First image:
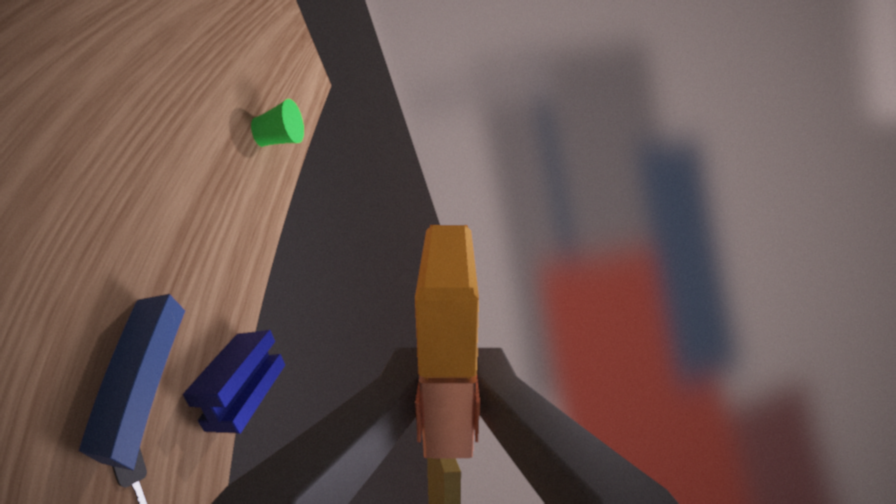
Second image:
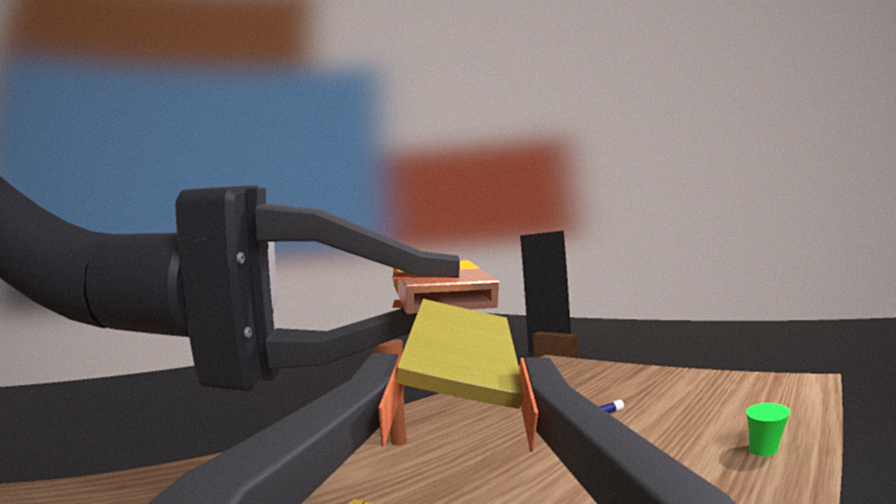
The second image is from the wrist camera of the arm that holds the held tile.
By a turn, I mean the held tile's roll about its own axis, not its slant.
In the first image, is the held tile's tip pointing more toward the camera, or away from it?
toward

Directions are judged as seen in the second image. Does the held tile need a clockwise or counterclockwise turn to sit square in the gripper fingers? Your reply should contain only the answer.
counterclockwise

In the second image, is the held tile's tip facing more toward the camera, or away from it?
away

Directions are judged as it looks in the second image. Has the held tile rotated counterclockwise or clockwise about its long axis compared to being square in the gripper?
clockwise

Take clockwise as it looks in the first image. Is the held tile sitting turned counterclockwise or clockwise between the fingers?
counterclockwise
